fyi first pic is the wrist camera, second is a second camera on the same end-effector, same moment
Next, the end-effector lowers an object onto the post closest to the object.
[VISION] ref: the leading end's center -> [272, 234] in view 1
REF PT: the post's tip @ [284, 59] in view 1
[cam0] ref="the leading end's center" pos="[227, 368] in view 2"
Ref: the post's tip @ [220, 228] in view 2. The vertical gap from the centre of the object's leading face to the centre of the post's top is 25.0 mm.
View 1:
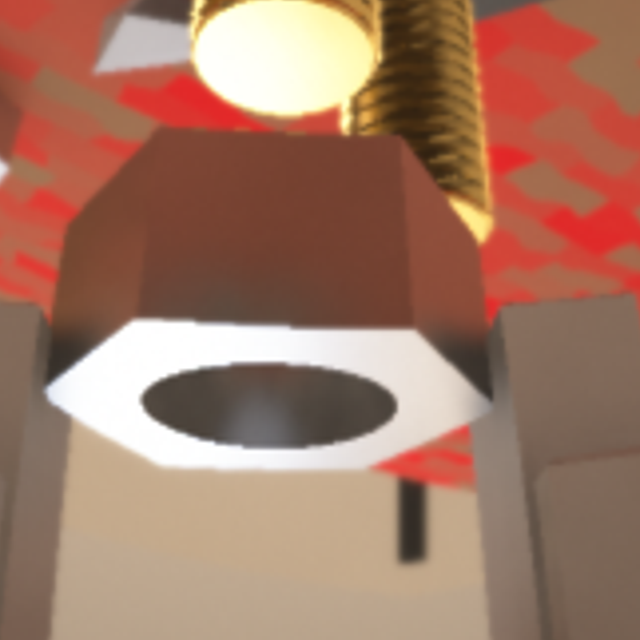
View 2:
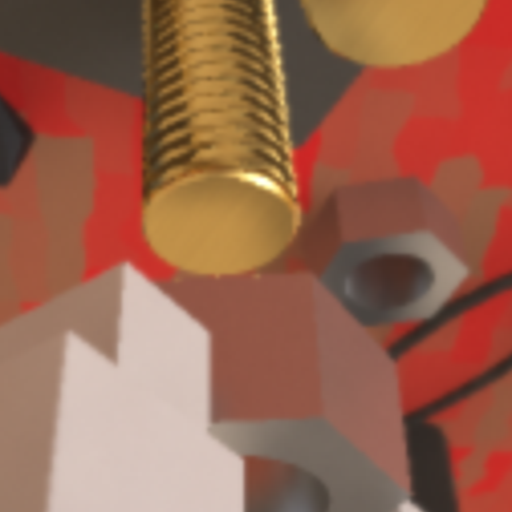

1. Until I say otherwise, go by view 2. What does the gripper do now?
It's lined up and straight, so push it straight on.
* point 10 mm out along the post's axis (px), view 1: [280, 124]
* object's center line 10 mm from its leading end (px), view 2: [227, 433]
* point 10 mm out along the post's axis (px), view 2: [222, 281]
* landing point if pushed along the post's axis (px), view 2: [220, 228]
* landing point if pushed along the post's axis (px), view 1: [284, 59]
